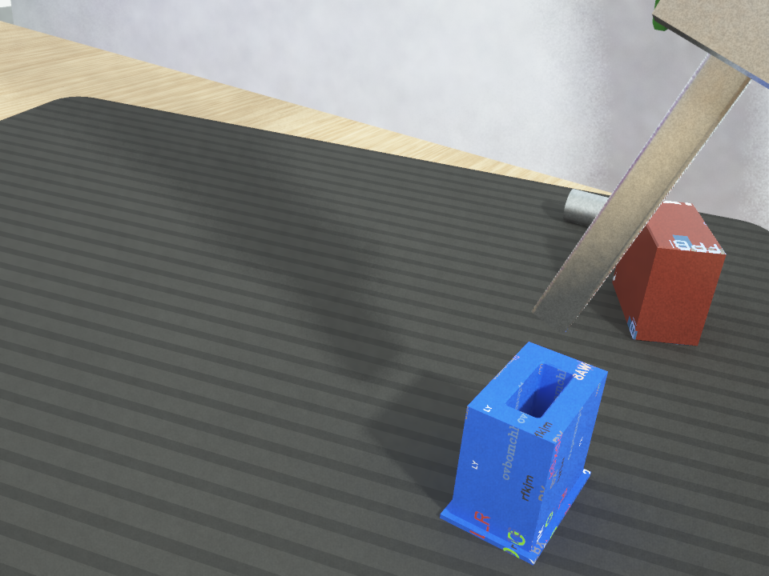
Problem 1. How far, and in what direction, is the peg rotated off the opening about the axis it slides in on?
2.4 degrees counterclockwise
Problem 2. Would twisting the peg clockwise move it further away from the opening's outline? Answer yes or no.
No
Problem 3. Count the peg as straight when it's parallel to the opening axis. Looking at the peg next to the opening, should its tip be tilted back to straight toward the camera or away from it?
Its tip should be tilted back toward the camera.
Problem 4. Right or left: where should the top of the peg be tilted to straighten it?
left
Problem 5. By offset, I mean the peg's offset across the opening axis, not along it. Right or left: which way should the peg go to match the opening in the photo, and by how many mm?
Left, 1.2 mm
